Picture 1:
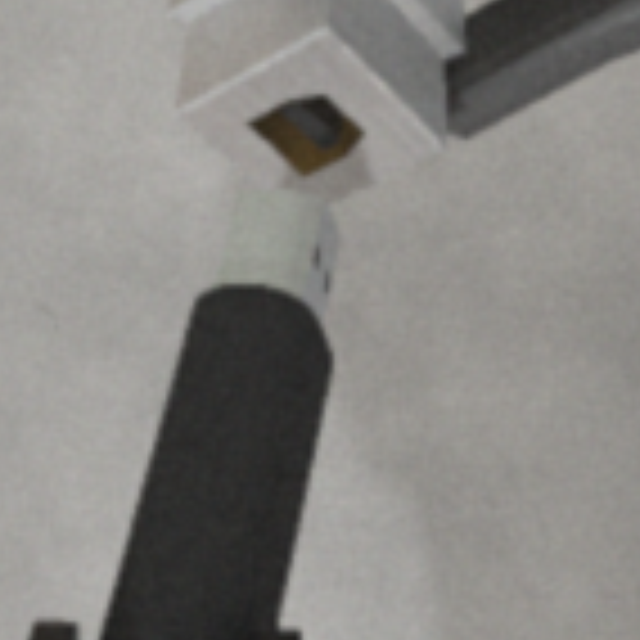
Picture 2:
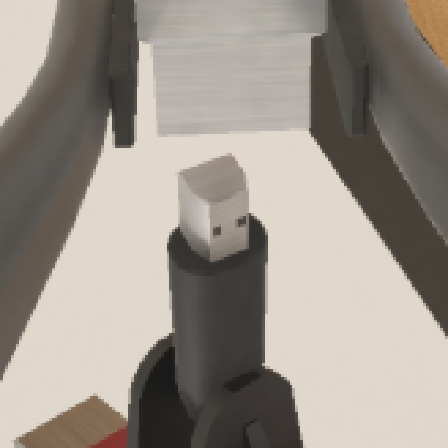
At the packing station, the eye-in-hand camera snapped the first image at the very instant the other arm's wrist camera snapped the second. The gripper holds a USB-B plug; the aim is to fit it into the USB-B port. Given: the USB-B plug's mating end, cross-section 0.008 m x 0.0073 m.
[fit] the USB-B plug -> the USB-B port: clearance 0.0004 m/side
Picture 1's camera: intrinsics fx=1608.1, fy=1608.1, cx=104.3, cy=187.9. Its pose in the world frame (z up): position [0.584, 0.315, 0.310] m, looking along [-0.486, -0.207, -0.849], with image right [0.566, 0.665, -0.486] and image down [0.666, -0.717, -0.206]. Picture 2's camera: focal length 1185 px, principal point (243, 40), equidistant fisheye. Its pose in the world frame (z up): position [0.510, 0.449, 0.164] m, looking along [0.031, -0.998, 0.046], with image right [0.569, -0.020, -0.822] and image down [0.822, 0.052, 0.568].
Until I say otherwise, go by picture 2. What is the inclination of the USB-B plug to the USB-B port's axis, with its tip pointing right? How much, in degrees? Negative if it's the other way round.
1

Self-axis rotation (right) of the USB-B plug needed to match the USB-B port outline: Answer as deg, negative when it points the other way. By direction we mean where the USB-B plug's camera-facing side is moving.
-24

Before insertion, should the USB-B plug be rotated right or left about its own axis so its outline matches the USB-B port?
left

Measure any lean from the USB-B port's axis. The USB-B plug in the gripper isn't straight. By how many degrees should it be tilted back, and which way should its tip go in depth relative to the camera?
10°, tip away from the camera

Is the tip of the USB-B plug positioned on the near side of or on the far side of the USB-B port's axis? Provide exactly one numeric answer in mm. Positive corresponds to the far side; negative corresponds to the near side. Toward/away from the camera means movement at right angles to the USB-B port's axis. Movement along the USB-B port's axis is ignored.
-0.5

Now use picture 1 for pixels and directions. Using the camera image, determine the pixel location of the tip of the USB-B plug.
(293, 216)

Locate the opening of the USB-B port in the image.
(310, 132)

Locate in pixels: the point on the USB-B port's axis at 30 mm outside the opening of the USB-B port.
(295, 393)

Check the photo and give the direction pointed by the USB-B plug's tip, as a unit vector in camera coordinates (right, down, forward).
[0.26, -0.77, 0.58]

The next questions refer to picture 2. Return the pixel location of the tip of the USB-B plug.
(216, 179)

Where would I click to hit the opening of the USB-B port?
(230, 95)

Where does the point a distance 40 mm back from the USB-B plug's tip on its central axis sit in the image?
(219, 354)

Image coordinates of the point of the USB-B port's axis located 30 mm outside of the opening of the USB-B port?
(235, 276)

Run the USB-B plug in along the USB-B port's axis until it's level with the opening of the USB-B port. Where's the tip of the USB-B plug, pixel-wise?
(213, 98)

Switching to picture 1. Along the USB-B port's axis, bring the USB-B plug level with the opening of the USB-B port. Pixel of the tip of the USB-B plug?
(299, 116)
